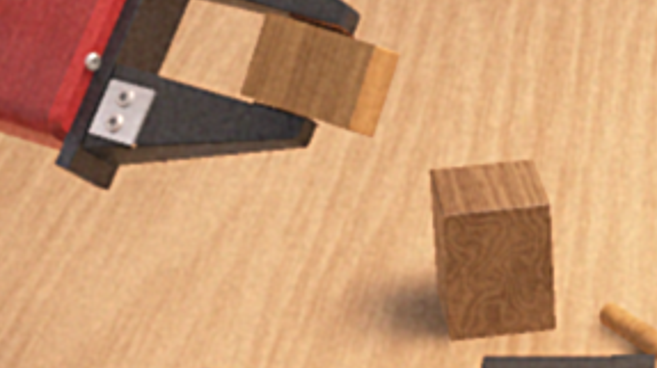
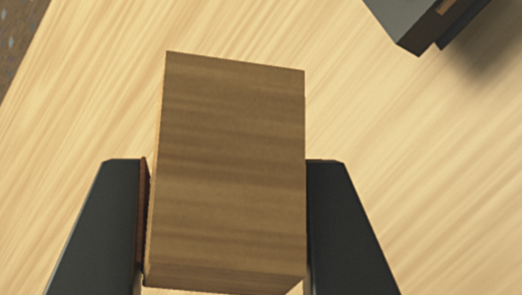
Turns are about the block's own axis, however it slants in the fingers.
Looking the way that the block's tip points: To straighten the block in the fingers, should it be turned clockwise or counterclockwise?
counterclockwise
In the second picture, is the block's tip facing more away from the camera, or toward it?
away
